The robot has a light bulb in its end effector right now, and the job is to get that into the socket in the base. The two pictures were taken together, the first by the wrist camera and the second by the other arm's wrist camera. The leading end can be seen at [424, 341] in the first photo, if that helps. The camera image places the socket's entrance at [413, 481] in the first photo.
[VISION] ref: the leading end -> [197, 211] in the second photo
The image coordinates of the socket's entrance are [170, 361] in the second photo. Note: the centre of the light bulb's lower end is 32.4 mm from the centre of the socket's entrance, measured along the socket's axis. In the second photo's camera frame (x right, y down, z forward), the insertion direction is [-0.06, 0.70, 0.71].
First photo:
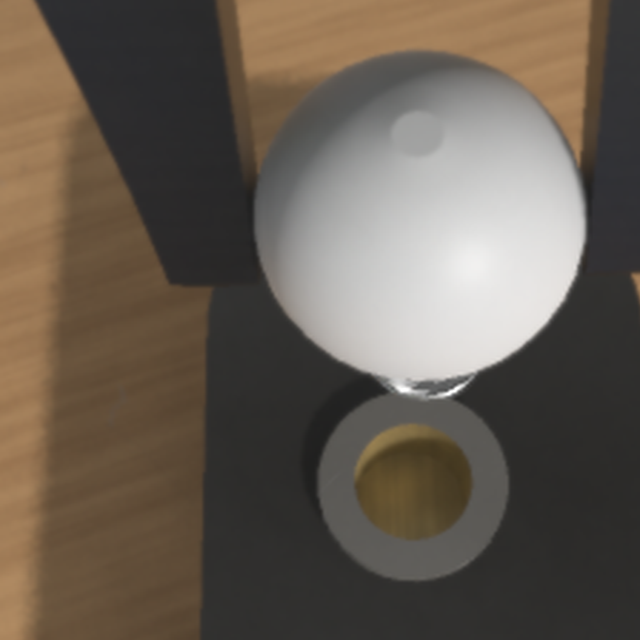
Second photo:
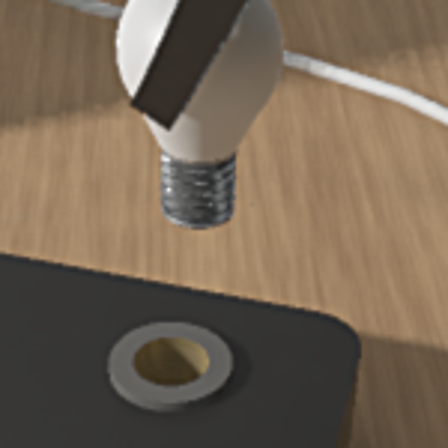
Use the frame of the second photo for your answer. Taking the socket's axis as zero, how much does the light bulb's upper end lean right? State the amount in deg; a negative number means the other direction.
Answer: 1
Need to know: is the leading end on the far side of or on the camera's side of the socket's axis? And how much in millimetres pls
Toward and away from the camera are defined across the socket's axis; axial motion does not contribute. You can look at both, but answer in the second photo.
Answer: camera's side, 1 mm
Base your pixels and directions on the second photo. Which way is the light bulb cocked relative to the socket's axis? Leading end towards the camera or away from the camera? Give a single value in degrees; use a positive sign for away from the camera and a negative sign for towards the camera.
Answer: -4
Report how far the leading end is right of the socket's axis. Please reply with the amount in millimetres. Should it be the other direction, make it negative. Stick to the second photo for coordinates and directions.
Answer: 5
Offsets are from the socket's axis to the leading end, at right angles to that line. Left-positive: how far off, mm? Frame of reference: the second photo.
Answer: -5 mm
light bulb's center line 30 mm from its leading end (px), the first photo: [419, 193]
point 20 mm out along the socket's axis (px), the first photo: [423, 431]
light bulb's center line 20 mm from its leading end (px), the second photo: [200, 93]
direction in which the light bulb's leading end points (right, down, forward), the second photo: [-0.07, 0.75, 0.66]
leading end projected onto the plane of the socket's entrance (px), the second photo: [197, 365]
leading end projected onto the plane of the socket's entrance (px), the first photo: [408, 439]
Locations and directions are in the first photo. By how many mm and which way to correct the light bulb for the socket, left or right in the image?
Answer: 1 mm right
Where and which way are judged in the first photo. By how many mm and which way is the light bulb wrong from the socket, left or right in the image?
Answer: 1 mm left
